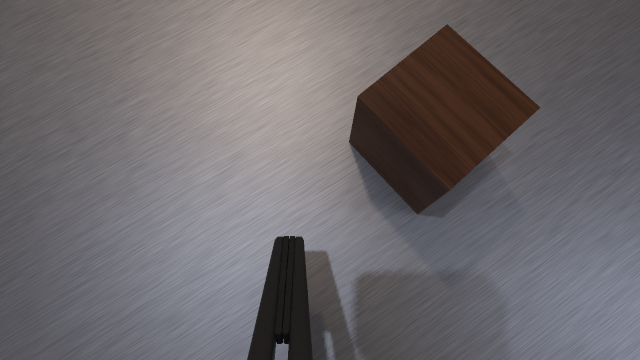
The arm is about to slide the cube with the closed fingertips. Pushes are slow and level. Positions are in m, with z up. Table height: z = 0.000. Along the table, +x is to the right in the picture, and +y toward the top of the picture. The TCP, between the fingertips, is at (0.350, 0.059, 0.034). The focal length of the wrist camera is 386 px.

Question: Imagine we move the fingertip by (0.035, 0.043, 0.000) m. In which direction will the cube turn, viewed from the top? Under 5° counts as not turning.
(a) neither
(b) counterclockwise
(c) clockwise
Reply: c
